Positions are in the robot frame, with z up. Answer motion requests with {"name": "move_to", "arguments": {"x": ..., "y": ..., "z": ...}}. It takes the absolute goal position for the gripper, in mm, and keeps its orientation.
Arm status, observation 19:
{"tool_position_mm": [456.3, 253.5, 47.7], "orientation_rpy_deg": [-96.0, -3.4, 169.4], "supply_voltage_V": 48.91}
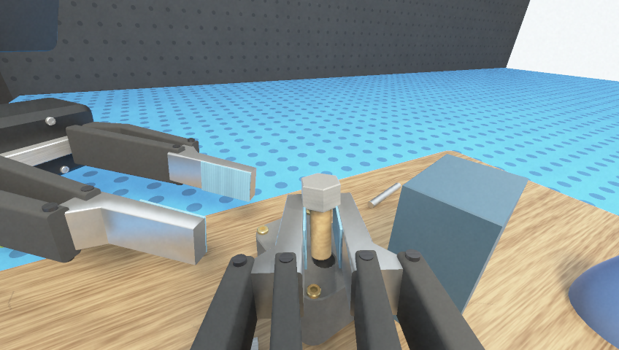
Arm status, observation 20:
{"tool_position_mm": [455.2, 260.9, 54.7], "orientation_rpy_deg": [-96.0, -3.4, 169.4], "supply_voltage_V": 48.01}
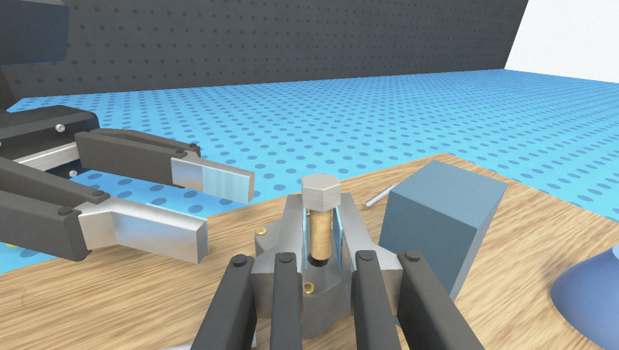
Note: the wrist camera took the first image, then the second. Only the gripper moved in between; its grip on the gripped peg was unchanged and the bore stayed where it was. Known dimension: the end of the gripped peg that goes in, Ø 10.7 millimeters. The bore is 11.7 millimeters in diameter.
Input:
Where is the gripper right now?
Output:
[455.2, 260.9, 54.7]

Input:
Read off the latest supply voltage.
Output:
48.01 V

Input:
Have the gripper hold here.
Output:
{"name": "move_to", "arguments": {"x": 455.2, "y": 260.9, "z": 54.7}}
